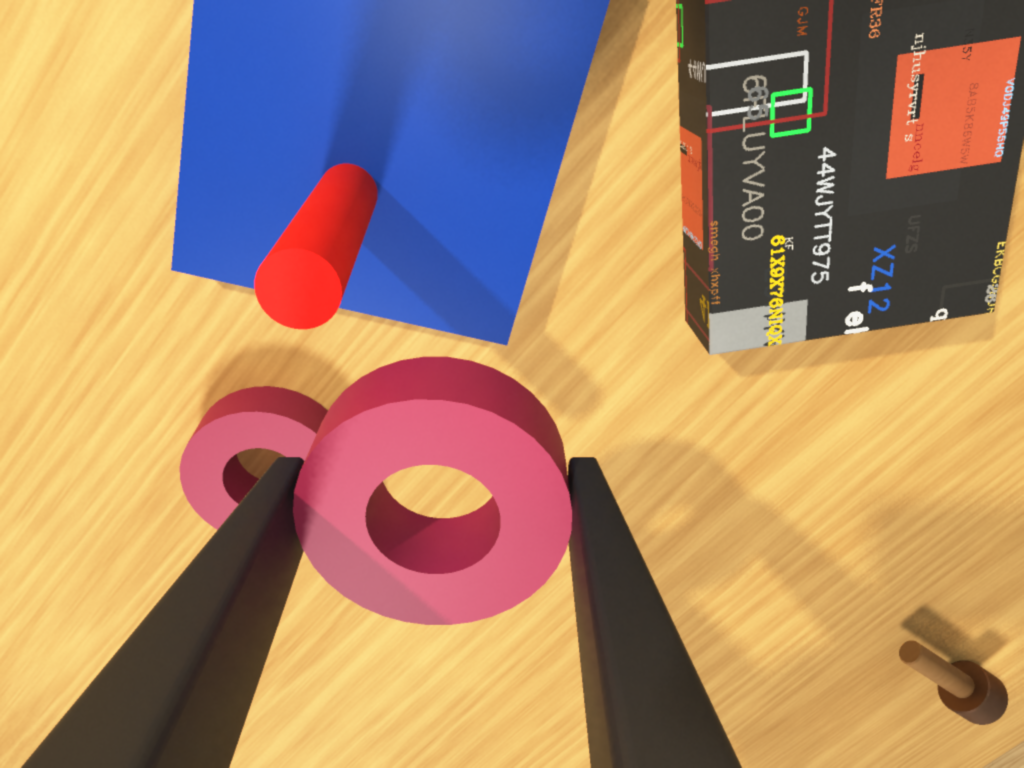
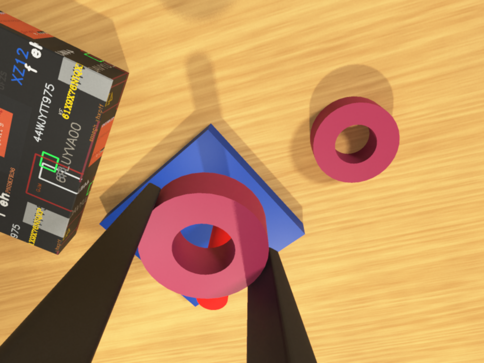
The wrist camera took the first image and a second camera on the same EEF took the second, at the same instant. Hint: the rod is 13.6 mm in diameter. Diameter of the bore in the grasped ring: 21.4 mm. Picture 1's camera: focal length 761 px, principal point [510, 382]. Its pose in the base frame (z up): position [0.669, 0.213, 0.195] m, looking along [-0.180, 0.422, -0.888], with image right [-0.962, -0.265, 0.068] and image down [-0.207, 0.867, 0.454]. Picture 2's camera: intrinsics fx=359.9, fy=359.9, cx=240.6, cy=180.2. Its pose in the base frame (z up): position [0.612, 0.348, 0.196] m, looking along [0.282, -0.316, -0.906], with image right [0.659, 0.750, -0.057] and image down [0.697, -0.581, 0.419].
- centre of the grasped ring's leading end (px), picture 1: [440, 468]
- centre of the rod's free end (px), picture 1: [298, 290]
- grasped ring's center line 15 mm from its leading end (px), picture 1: [433, 521]
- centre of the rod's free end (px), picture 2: [212, 298]
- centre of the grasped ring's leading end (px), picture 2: [207, 224]
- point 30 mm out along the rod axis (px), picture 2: [200, 358]
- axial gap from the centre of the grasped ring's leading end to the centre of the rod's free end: 3.6 mm
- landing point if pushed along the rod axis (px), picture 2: [208, 220]
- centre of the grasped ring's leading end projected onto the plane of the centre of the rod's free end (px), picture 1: [441, 457]

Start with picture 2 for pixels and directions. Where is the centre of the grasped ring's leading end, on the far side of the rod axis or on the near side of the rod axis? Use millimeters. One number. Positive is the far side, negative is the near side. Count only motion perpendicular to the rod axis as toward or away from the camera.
-38.0

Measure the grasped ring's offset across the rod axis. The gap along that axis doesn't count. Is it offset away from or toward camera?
Toward

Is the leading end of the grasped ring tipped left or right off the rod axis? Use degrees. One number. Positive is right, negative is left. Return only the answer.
-4

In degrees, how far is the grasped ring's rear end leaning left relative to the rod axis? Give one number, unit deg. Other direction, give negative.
-4
